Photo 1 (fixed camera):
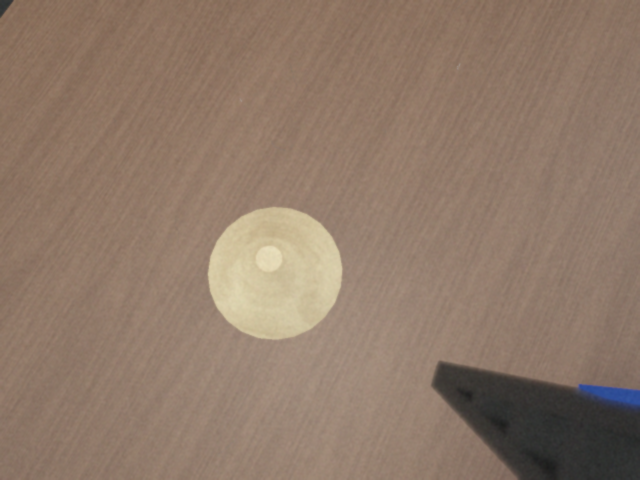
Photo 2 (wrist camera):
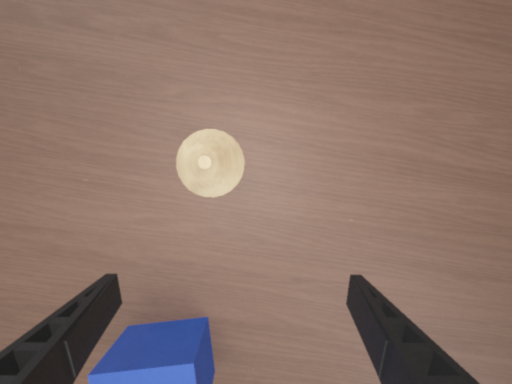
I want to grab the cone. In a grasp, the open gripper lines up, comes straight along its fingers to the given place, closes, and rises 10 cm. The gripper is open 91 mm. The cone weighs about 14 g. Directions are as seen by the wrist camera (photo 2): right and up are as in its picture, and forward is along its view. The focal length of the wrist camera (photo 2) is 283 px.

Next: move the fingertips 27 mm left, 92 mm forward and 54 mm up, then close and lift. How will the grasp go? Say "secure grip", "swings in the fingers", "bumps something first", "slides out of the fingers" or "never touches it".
slides out of the fingers

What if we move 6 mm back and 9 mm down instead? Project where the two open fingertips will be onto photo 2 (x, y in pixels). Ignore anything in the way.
(112, 317) and (352, 318)

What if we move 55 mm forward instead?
(164, 256) and (317, 257)

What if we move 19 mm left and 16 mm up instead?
(73, 247) and (301, 248)

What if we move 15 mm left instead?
(81, 288) and (309, 289)

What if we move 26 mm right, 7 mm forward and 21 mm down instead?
(188, 332) and (403, 332)

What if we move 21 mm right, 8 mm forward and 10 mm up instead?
(179, 257) and (390, 258)

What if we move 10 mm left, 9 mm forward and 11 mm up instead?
(106, 256) and (318, 257)

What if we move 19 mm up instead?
(120, 241) and (347, 242)
